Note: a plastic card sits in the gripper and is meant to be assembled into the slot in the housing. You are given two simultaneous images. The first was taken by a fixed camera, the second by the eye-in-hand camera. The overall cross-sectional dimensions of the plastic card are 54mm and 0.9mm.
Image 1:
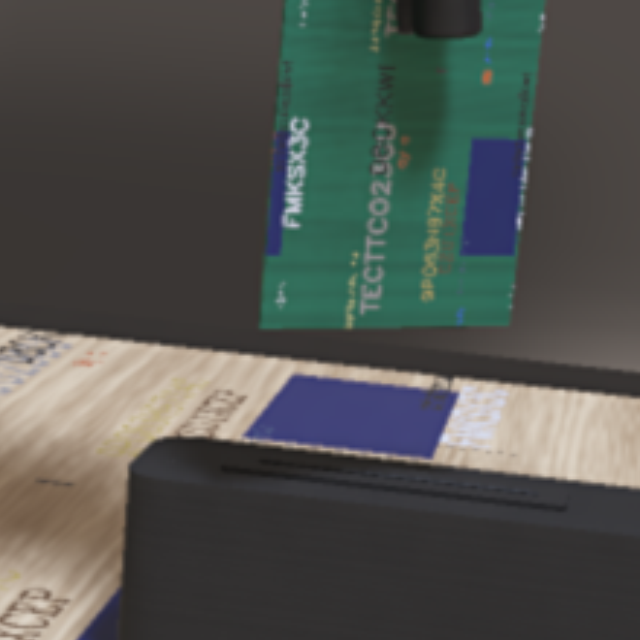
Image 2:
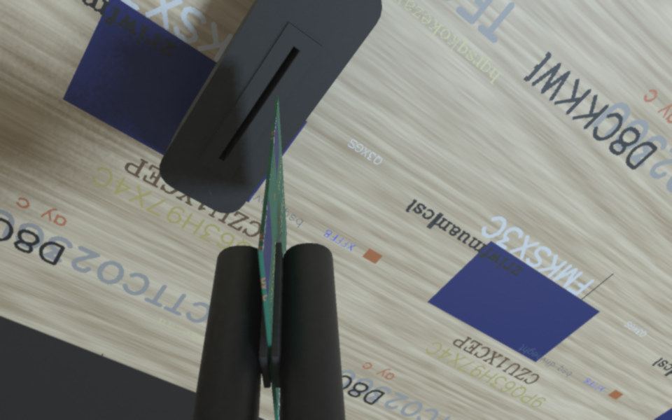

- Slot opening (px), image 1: (396, 477)
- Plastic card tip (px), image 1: (387, 327)
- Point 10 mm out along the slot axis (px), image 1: (401, 427)
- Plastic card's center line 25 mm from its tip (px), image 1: (399, 193)
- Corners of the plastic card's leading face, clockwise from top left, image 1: (264, 328), (500, 325), (503, 326), (267, 329)
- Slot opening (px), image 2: (256, 107)
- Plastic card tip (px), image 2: (281, 169)
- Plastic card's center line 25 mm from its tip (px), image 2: (279, 205)
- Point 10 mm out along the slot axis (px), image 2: (255, 116)
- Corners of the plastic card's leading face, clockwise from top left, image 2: (275, 99), (278, 99), (286, 229), (284, 229)
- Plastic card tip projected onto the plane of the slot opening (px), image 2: (283, 133)
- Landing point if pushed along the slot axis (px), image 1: (371, 492)
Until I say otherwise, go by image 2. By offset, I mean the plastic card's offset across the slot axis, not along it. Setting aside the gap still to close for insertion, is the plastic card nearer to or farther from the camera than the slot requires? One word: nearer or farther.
farther
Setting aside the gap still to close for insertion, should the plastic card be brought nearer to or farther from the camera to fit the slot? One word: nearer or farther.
nearer
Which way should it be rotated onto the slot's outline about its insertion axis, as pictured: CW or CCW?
CW
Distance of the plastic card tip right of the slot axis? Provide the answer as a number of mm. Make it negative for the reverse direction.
11.9
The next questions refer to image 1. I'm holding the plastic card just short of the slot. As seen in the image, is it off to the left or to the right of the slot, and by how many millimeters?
To the left, 4.5 mm
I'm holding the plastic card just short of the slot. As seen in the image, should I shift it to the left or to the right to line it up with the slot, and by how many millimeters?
To the right, 4.5 mm
